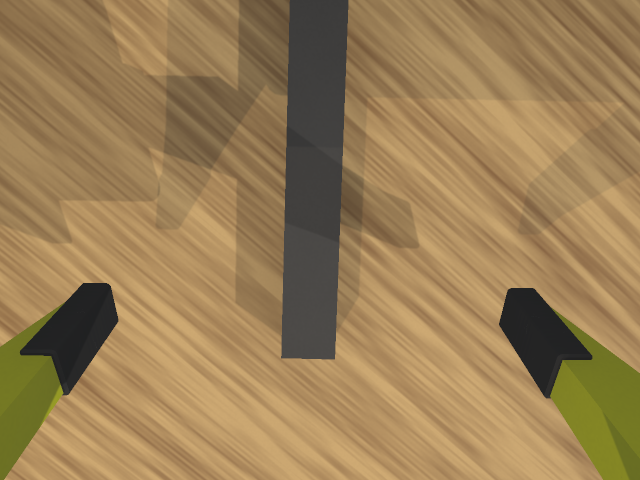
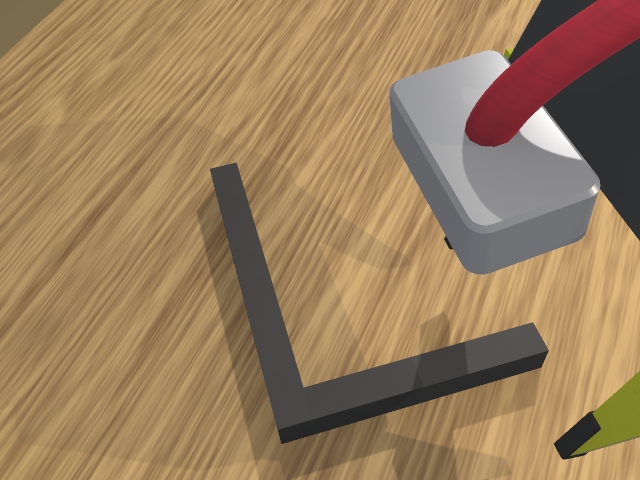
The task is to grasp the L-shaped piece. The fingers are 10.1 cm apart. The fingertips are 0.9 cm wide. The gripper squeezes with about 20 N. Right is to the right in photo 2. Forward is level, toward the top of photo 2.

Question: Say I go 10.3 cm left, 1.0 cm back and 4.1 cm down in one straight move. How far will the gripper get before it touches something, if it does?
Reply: About 6.7 cm
